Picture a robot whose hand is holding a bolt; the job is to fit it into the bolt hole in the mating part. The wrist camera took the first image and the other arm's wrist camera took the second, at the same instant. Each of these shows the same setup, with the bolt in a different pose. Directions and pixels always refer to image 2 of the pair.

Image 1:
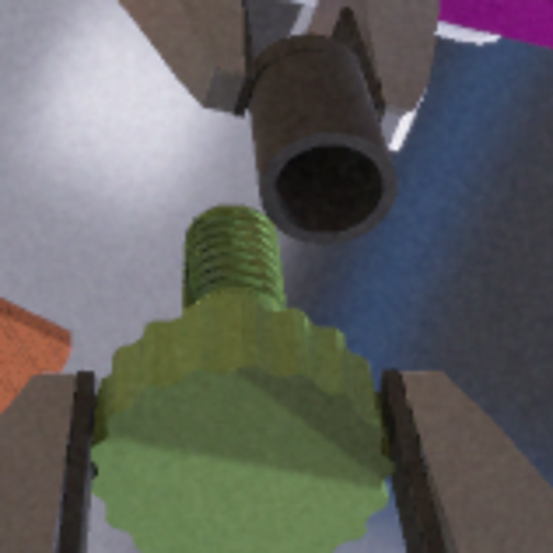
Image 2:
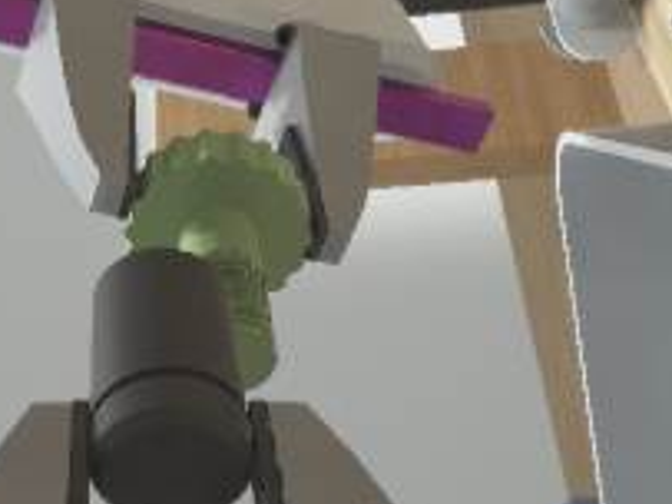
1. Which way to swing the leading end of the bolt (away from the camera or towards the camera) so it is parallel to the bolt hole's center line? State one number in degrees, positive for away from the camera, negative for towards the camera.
+1

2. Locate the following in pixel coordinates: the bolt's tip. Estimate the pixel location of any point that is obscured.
[232, 361]

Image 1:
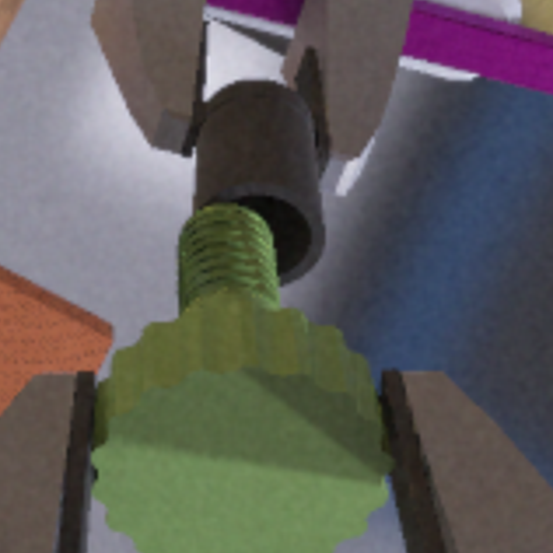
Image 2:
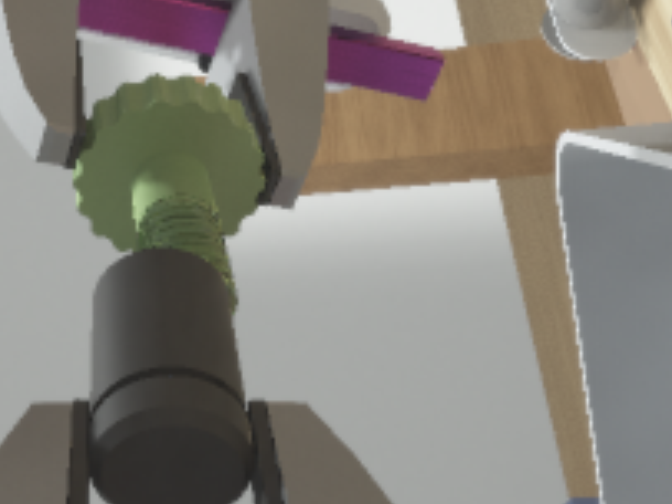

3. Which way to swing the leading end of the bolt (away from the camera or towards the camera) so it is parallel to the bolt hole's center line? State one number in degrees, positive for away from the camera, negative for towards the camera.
-2

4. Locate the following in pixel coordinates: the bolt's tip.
[192, 306]

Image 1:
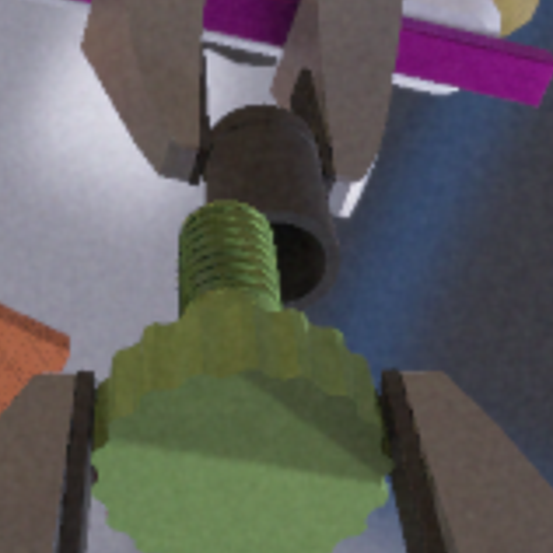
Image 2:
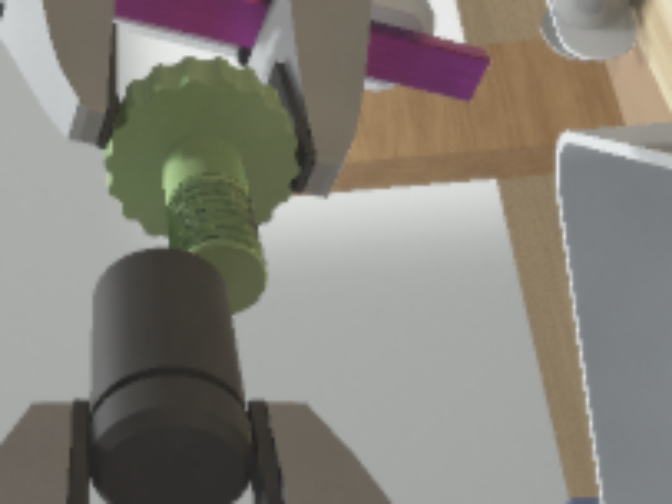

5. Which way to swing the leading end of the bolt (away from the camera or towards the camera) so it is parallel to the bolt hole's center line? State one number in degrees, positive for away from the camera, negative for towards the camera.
+1

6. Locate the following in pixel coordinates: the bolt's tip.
[221, 281]

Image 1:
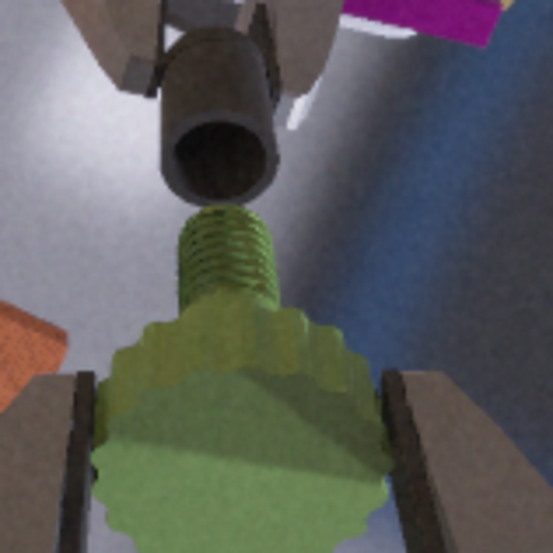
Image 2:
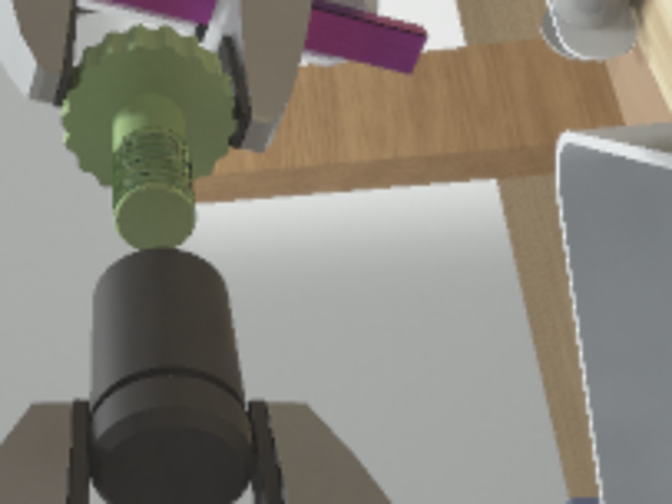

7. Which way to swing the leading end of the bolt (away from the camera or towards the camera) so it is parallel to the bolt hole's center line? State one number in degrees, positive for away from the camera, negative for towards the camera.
0

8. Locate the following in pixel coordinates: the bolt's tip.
[155, 220]

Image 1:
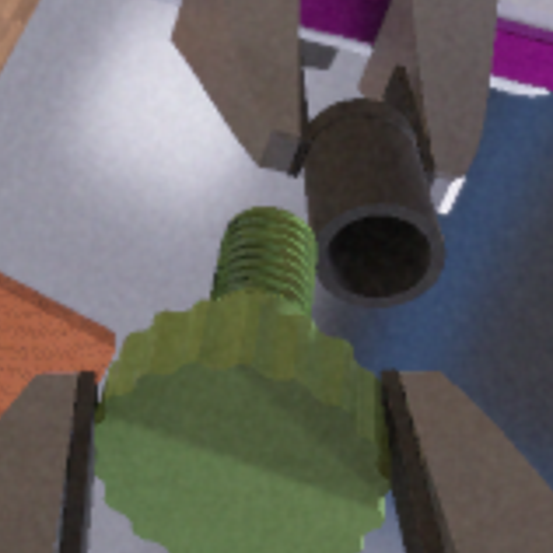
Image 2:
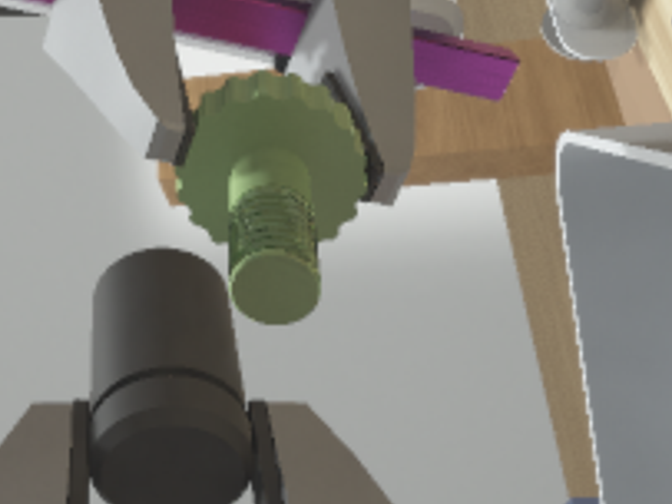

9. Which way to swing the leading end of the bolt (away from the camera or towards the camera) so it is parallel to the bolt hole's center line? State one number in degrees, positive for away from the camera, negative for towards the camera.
+3

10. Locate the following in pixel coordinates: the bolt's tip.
[274, 290]

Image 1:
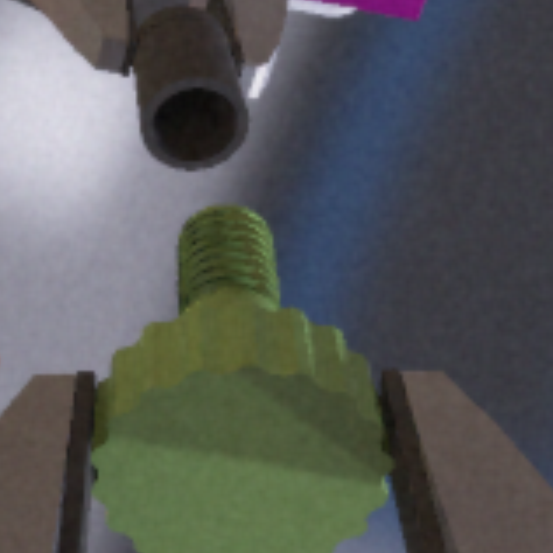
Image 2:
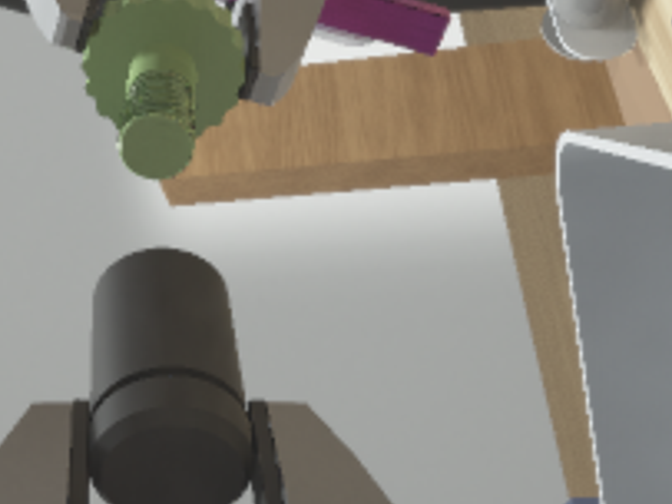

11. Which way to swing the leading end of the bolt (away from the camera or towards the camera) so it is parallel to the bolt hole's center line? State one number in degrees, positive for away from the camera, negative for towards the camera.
+2

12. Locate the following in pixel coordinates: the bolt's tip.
[155, 148]
